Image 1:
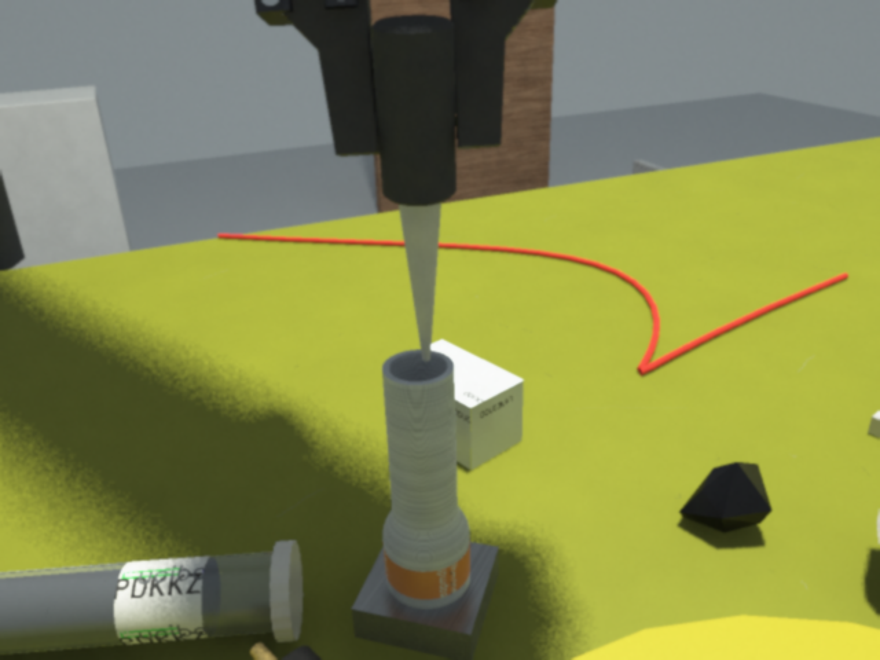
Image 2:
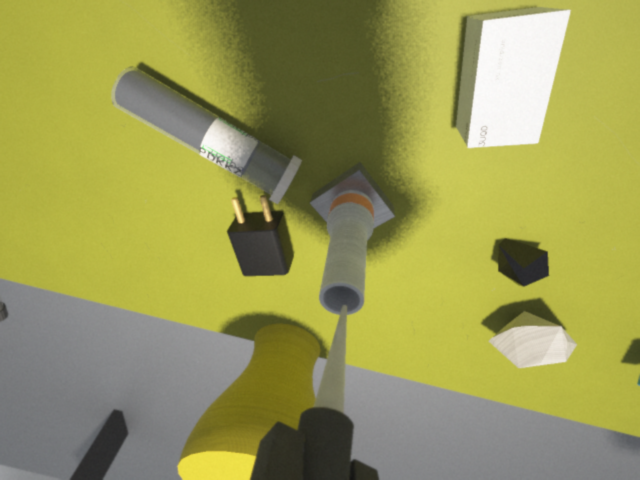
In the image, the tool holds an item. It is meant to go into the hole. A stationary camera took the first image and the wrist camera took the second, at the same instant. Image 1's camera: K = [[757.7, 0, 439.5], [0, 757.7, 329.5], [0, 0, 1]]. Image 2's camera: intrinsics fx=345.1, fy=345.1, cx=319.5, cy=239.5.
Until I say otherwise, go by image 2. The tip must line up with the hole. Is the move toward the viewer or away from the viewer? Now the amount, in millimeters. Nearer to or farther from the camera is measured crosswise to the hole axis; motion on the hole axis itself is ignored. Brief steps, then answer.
Image 2: tip at (344,306), hole at (341,299)
Image 1: tip at (426,359), hole at (418,366)
Let g be the gap along the axis, d the offset away from image 2's camera, and s the offset to the right in image 2
s ≈ 1.8 mm
In image 2 it looks 2.9 mm out along the axis: 0.71 g + 0.7 d - 0.01 s = 2.9
In image 1 it looks 1.9 mm out along the axis: 0.87 g - 0.43 d + 0.24 s = 1.9
Solving: g = 2.5 mm, d = 1.6 mm
=> toward, 1.6 mm

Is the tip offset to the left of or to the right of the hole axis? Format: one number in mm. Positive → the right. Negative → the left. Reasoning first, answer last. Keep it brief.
Tip at (344,306), hole at (341,299)
Gap along the axis ≈ 2.5 mm
Pushed straight in, it lands at (345,302)
Its miss has a component of 4.1 px to the right
Scale that way ≈ 2.3 px/mm
Offset = 4.1 / 2.3 = 1.8 mm
=> +1.8

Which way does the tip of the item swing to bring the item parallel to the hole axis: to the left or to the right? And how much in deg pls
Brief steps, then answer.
Tip at (344,306)
50 mm back along its center line: (325,427)
If it were straight, that would be at (332,423)
The difference has a component of 6.1 px to the left
At about 3.15 px/mm, that's 6.1 / 3.15 = 1.9 mm
Its tail end leans asin(1.9 / 50) = 2° that way, so its tip points to the right
=> left, 2°

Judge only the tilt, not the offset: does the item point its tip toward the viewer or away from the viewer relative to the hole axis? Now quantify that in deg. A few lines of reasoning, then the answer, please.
Tip at (344,306)
50 mm back along its center line: (325,427)
If it were straight, that would be at (332,423)
The difference has a component of 5.4 px away from the viewer
At about 1.55 px/mm, that's 5.4 / 1.55 = 3.5 mm
Its tail end leans asin(3.5 / 50) = 4° that way, so its tip points toward the viewer
=> toward, 4°
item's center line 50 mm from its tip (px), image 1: (419,182)
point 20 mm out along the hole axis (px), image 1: (414,299)
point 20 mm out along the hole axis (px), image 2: (337,336)
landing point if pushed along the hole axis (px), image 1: (426,367)

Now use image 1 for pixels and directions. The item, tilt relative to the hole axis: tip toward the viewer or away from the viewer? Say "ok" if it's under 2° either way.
away

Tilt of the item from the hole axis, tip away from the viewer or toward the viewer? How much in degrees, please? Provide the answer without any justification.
away, 5°
